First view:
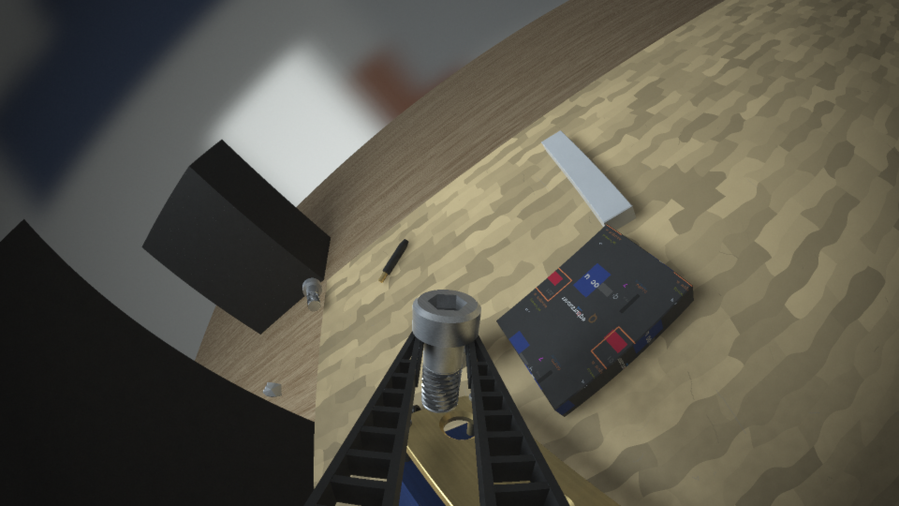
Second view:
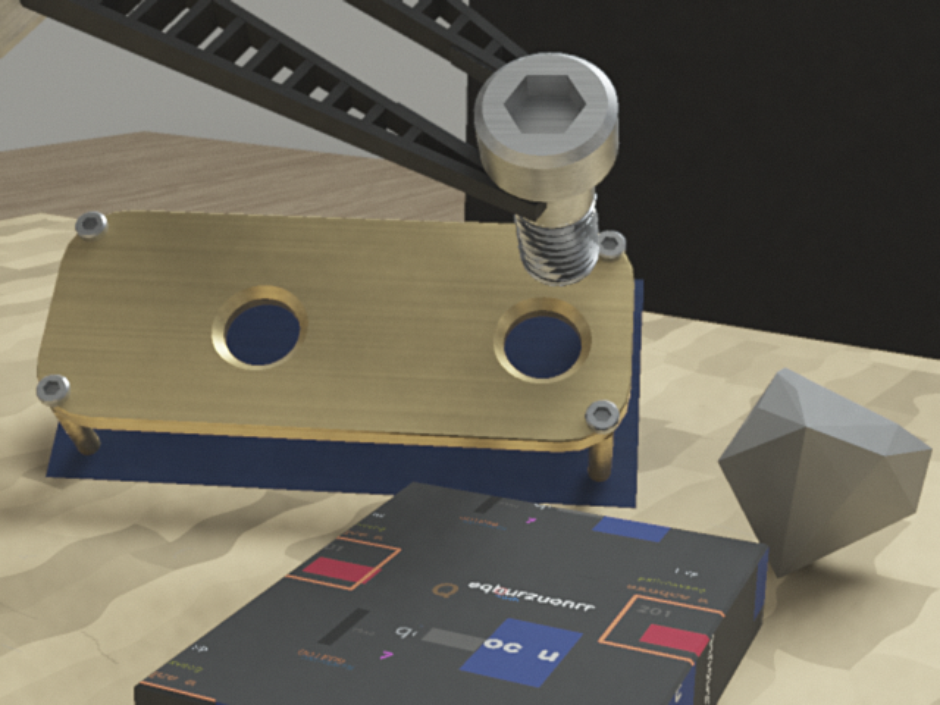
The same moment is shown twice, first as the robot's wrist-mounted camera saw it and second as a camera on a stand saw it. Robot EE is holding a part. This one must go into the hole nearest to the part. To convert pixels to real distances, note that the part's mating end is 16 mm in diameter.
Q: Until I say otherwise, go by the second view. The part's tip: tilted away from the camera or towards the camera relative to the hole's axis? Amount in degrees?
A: 0°
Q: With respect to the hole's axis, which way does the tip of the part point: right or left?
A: Right
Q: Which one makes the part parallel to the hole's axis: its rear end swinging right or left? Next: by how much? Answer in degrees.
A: 3° right
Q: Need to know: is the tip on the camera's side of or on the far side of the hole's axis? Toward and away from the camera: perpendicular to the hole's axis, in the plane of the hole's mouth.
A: Far side
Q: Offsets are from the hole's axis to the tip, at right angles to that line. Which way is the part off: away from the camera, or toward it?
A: away
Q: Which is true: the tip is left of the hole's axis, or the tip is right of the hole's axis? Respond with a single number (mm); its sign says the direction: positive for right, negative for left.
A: 3.7
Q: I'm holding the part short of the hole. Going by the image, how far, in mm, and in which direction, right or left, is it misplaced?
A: 3.7 mm, right
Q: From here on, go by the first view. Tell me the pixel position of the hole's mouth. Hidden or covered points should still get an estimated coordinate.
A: (461, 424)
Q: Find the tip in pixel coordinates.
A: (439, 401)
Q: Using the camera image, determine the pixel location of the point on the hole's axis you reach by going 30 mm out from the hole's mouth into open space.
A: (466, 374)
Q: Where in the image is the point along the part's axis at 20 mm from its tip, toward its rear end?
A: (442, 365)
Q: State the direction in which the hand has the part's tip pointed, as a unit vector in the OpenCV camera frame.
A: [-0.07, 0.95, 0.31]
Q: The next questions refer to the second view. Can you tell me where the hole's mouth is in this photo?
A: (542, 339)
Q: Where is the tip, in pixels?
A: (559, 254)
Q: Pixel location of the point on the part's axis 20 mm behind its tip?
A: (554, 197)
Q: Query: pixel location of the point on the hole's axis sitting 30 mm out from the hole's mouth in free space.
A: (540, 263)
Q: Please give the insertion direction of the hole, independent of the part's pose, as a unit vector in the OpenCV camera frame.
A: [0.05, 0.47, 0.88]
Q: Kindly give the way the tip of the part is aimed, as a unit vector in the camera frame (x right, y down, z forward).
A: [0.10, 0.48, 0.87]
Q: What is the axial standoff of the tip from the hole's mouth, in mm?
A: 16.6
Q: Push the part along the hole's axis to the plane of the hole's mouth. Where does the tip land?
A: (559, 296)
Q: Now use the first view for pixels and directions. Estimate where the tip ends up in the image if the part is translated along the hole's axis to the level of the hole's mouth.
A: (438, 428)
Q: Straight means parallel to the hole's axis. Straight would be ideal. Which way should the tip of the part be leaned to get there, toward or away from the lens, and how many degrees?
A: Toward the lens, 2°
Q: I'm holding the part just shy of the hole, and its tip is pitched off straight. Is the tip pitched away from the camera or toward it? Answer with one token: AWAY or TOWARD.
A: AWAY
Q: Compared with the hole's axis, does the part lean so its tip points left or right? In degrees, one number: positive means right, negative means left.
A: -1
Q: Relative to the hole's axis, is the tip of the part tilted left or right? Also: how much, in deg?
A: 1° left
